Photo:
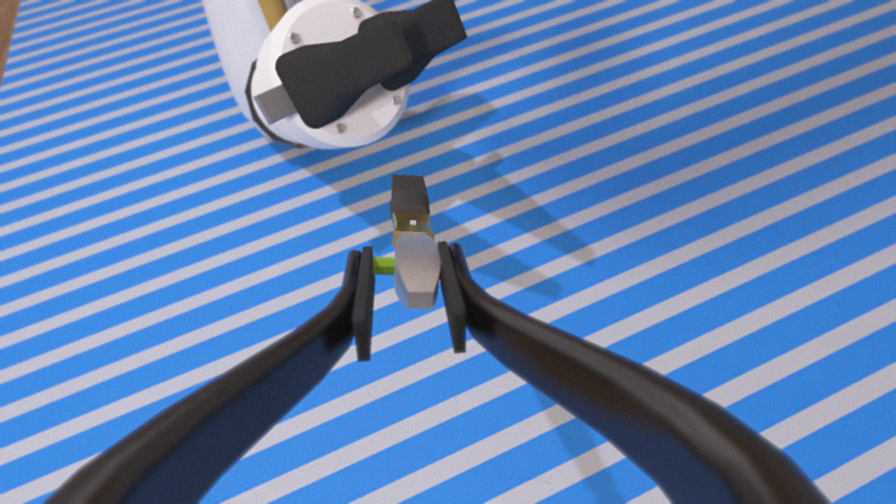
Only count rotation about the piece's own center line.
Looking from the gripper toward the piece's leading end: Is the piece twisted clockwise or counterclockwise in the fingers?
Clockwise
